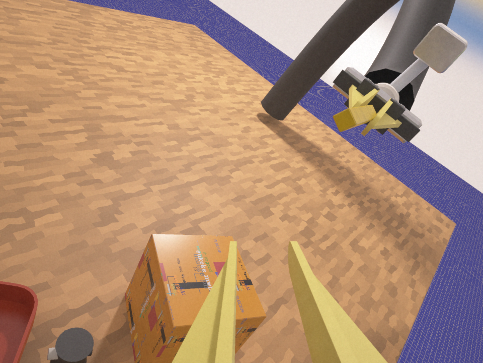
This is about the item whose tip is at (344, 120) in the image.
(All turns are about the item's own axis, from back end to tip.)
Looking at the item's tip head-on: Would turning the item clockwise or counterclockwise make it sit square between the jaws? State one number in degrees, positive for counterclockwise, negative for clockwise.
+25
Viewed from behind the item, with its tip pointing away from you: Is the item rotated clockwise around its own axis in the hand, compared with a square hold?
no
